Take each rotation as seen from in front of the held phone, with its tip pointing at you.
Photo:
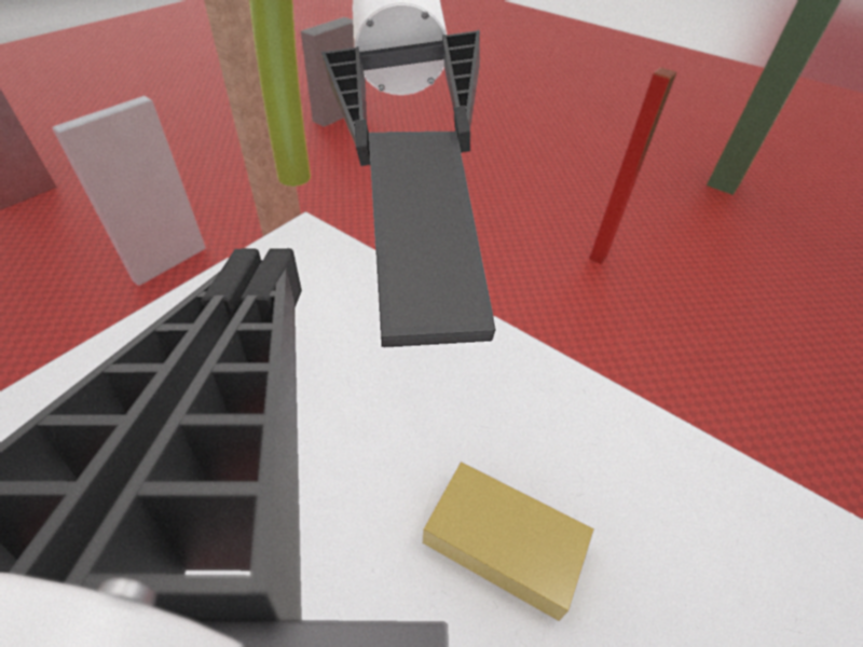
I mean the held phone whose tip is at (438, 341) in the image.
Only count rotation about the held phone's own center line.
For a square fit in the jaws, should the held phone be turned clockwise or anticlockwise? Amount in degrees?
8° anticlockwise
